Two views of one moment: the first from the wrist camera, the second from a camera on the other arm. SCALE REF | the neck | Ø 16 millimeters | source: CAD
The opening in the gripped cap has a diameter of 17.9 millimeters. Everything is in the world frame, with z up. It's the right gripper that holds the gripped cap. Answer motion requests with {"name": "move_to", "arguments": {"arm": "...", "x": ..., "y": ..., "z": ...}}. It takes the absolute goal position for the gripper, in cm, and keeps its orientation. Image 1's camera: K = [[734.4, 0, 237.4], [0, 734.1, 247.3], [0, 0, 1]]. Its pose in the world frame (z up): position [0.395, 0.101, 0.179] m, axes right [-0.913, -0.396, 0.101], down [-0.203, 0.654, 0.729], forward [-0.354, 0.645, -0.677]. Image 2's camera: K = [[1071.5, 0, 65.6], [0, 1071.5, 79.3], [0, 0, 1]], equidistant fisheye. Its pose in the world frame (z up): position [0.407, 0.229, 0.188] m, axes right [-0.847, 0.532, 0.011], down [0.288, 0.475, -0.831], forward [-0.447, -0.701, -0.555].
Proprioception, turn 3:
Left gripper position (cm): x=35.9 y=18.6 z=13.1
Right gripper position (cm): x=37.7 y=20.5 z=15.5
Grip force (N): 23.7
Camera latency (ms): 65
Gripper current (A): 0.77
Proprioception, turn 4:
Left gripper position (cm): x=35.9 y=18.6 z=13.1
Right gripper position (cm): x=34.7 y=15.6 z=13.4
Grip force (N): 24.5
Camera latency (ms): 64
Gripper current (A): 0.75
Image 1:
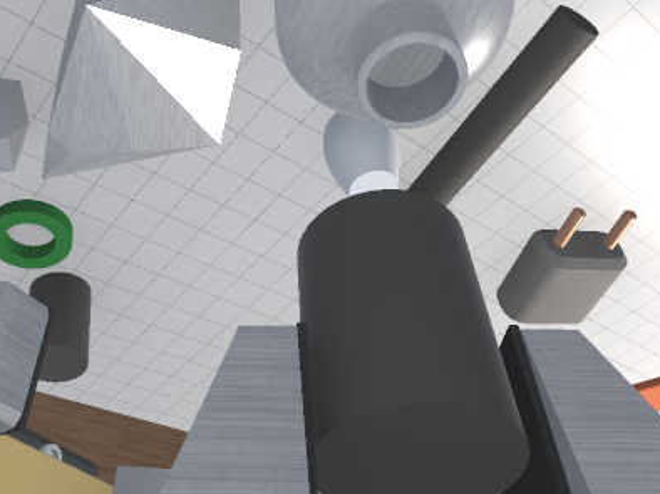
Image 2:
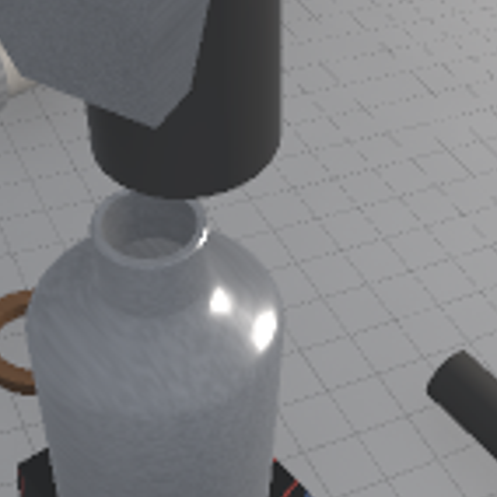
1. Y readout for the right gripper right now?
15.6 cm
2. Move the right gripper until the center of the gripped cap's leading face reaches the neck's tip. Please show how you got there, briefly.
Now at x=34.7 y=15.6 z=13.4
Move by x=-0.5 y=-1.2 z=-2.4
x: 34.7 - 0.5 = 34.2
y: 15.6 - 1.2 = 14.4
z: 13.4 - 2.4 = 11.0
=> {"name": "move_to", "arguments": {"arm": "right", "x": 34.2, "y": 14.4, "z": 11.0}}
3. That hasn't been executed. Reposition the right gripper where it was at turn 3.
{"name": "move_to", "arguments": {"arm": "right", "x": 37.7, "y": 20.5, "z": 15.5}}
